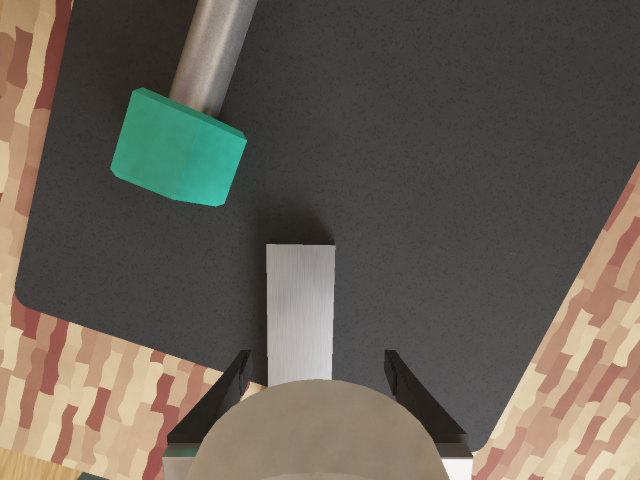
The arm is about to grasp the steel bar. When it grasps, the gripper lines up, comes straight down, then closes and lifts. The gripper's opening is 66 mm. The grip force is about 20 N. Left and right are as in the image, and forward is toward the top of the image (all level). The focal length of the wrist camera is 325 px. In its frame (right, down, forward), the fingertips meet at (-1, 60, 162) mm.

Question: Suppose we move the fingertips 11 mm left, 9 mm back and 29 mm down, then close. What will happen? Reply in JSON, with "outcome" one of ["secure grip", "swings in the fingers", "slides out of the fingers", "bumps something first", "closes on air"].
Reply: {"outcome": "closes on air"}

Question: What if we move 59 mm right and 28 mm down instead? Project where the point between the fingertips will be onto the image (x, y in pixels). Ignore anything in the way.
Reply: (419, 333)

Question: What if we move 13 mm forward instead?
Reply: (318, 334)
